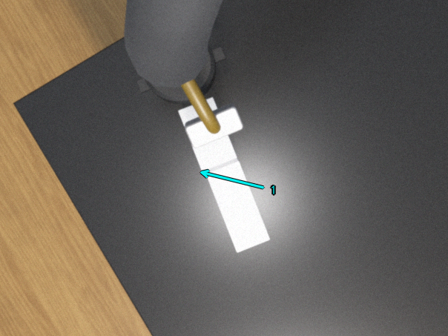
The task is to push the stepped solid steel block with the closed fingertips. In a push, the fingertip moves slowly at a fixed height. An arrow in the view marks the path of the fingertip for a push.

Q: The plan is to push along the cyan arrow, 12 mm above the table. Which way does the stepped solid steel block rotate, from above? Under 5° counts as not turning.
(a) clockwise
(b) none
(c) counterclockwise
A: a
